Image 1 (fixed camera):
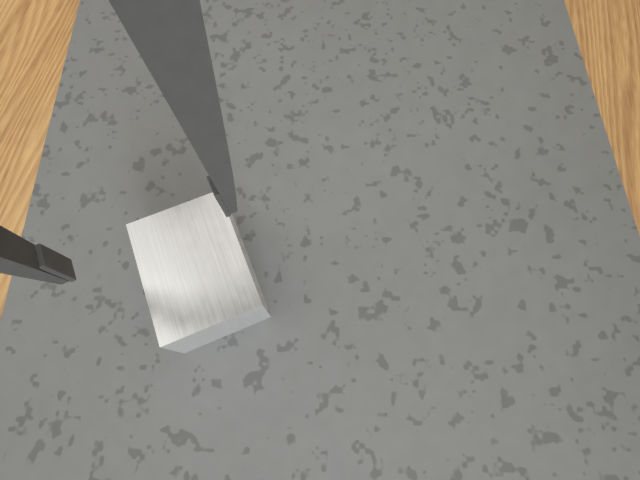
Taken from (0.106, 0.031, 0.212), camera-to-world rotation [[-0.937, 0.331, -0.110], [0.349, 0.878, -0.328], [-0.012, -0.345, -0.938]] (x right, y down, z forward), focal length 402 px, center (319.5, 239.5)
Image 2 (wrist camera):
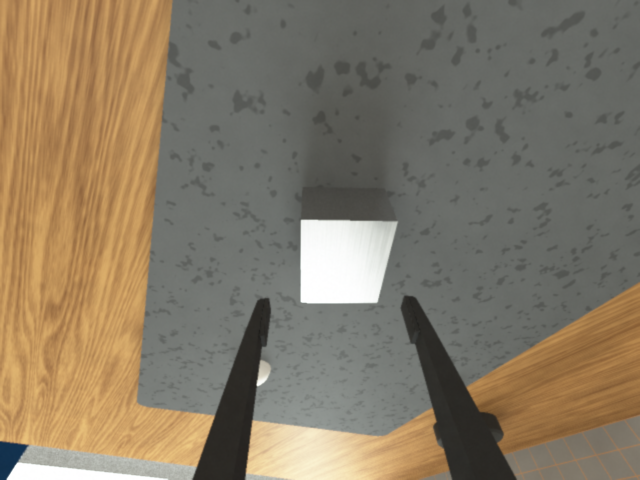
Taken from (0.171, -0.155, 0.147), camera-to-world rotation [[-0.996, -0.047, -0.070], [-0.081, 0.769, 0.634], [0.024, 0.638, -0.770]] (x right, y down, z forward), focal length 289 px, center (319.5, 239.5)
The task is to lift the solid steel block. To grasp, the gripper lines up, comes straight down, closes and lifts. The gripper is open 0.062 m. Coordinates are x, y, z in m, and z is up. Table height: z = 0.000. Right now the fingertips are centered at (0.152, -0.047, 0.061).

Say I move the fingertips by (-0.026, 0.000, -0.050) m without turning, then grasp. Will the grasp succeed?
No

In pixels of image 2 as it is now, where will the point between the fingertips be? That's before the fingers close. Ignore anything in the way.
(372, 238)

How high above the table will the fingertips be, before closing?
0.011 m

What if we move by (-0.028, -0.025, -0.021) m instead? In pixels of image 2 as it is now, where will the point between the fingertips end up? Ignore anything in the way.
(397, 235)

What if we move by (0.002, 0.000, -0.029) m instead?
(330, 259)

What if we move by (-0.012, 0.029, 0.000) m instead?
(352, 337)

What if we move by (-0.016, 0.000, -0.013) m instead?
(365, 283)

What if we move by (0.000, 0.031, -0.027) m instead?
(327, 299)

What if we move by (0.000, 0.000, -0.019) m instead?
(334, 273)

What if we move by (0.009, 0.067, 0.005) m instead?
(309, 378)

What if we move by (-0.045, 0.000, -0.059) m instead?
(399, 230)
